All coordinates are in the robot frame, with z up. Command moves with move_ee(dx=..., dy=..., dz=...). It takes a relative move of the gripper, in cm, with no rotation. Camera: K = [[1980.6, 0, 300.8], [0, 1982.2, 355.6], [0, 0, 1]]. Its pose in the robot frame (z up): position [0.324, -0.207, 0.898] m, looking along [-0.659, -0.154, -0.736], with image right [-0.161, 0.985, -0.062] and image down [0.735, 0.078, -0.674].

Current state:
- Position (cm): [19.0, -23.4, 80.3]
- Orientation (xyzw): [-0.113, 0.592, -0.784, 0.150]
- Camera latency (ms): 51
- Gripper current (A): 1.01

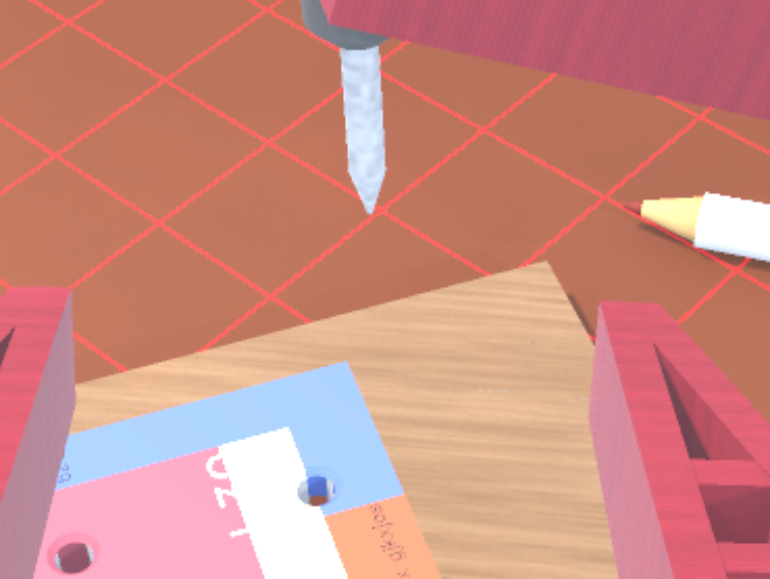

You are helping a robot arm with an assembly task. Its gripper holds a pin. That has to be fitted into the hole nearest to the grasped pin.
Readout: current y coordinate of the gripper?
-23.4
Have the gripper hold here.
move_ee(dx=0.0, dy=0.0, dz=0.0)
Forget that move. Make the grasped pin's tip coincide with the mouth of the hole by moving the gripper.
move_ee(dx=0.3, dy=-0.7, dz=-3.9)
